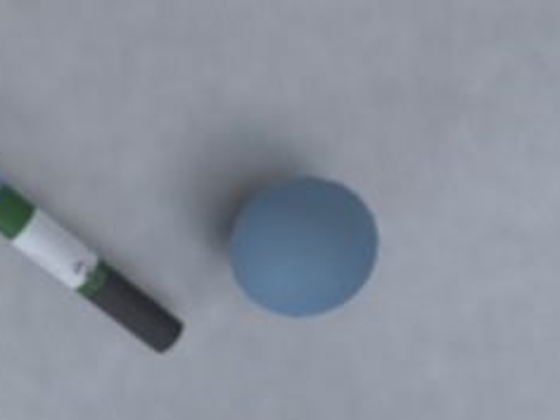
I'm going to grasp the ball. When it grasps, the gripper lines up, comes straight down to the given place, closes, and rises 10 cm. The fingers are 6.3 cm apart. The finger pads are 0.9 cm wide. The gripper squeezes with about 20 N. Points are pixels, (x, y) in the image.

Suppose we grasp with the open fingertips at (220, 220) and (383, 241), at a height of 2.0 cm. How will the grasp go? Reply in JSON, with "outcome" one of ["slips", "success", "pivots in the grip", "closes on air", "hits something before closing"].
{"outcome": "success"}
